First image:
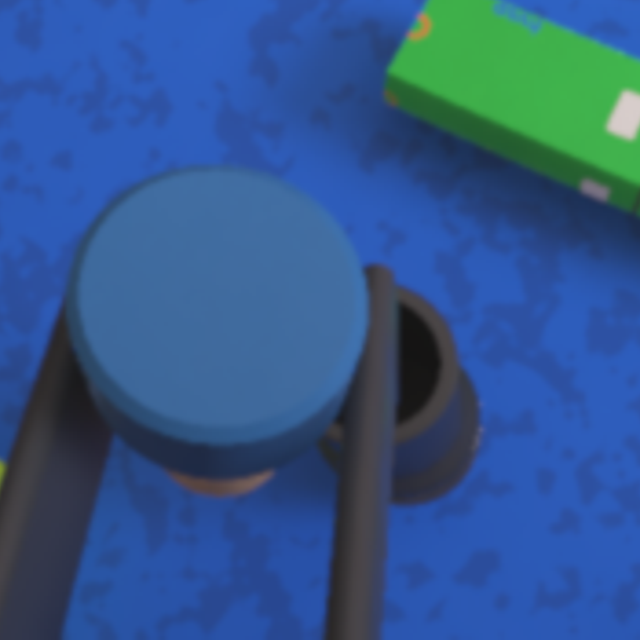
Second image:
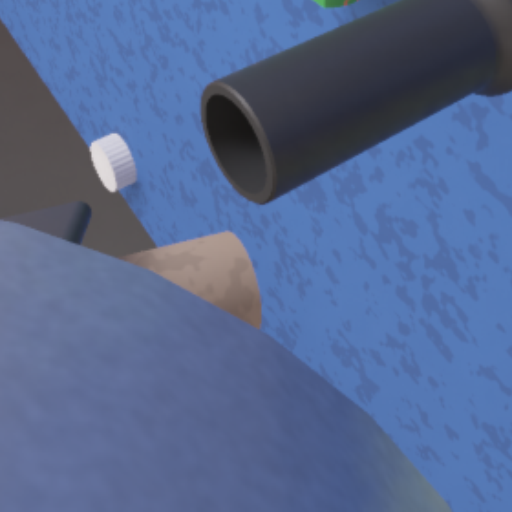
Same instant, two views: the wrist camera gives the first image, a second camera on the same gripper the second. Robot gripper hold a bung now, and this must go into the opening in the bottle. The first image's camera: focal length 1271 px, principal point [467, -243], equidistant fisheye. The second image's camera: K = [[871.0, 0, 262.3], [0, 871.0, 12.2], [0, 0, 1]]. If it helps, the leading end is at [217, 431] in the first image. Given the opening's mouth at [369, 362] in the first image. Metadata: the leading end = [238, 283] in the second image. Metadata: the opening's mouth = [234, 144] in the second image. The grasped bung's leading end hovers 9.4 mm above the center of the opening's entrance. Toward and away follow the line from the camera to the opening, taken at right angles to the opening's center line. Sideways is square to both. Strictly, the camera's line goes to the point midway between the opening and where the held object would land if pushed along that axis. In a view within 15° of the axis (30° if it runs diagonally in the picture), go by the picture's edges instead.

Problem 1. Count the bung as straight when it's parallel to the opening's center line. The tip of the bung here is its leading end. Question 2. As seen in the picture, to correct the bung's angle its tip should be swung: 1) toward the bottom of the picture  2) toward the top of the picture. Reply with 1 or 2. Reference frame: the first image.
2
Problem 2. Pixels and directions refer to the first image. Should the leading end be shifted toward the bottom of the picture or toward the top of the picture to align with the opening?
Up
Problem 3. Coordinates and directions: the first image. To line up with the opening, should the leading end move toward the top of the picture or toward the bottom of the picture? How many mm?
9.2 mm up
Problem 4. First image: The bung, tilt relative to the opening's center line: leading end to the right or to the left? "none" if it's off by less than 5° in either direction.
Left
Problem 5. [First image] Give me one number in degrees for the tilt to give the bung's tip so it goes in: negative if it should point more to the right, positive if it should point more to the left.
-10°
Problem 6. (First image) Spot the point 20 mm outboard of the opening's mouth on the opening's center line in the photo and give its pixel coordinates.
[353, 329]
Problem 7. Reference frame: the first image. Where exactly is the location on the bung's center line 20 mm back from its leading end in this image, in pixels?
[217, 381]
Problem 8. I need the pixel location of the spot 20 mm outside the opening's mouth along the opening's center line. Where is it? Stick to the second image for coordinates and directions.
[108, 205]
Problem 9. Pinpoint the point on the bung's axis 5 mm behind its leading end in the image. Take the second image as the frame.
[203, 293]
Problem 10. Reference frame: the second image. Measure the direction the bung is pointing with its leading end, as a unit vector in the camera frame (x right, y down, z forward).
[0.90, -0.15, 0.42]
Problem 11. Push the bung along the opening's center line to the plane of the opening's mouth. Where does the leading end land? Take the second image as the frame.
[295, 250]
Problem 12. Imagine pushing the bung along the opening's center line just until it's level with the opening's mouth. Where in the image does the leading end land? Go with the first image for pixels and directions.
[234, 440]
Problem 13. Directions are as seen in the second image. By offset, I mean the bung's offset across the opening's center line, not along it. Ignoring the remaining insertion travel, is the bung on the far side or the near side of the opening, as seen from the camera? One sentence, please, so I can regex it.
It is on the near side.
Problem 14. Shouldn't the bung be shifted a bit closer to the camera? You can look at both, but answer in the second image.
No
